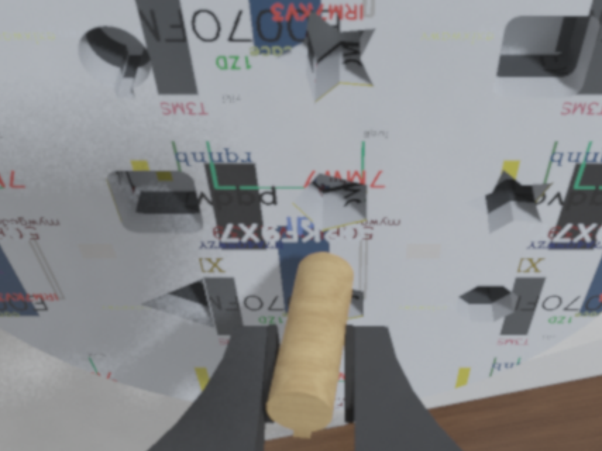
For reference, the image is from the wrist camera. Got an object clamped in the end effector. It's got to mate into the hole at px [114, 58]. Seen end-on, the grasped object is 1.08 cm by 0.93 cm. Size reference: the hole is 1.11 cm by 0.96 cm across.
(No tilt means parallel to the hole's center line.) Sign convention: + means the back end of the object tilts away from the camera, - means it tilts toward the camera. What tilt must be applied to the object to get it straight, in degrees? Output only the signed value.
+4.7

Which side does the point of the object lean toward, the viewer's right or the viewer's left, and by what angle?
The viewer's right, 7.5°

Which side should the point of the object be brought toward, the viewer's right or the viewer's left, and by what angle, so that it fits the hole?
The viewer's left, 7.5°

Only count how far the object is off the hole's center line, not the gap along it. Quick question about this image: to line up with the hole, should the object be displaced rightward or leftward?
It should be displaced leftward.

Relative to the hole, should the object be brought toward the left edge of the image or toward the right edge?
It should be brought toward the left edge.

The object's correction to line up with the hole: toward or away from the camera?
Toward

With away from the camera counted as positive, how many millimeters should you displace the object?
-27.0 mm
